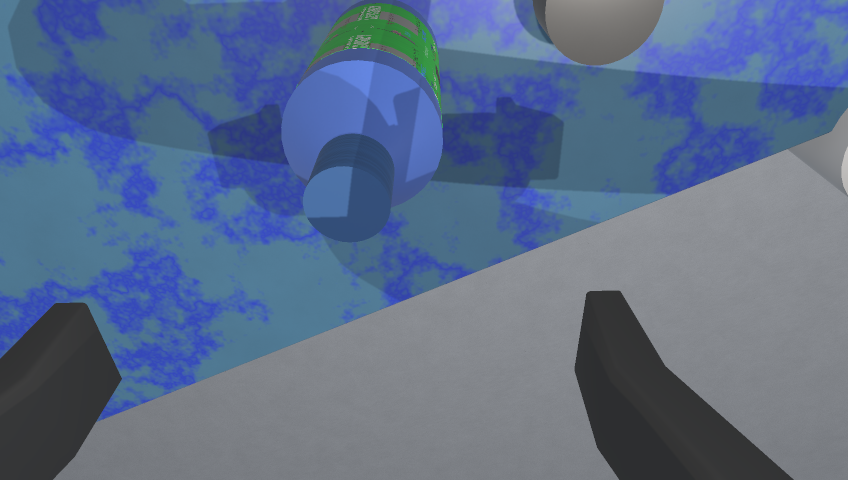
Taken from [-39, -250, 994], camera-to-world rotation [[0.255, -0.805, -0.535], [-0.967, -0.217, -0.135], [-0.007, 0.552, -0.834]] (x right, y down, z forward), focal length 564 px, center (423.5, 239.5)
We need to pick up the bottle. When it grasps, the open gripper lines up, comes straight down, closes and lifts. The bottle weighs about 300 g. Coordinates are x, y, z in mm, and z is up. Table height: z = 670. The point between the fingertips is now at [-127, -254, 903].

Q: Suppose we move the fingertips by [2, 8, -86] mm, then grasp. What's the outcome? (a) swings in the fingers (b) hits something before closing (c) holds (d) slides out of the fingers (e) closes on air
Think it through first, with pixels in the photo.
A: Open fingertips: [199, 160] and [502, 151]
Their height above the table: 147 mm
Way in: clear.
The fingers overlap it by 22 mm from their tips.
Width at the pads: 27 mm
Once gripped, the pads press on it head-on.
Weight: about 300 g
Center of mass: [372, 99], 6 mm horizontally from the middle of where it's gripped
The pads can hold that.
Answer: c
